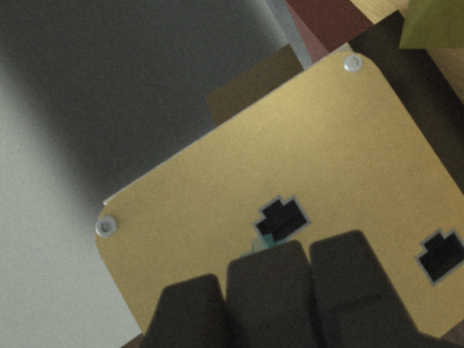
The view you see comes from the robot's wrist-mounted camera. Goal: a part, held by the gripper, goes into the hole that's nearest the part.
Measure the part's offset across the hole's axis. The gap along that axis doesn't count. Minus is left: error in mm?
-3.8 mm
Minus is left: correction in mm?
3.8 mm
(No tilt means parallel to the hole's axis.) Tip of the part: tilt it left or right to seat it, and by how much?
Right by 4°
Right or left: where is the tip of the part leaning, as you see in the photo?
left
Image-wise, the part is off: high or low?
Low
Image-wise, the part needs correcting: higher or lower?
Higher
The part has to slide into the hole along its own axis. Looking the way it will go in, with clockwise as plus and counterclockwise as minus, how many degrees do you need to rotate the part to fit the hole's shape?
-17°
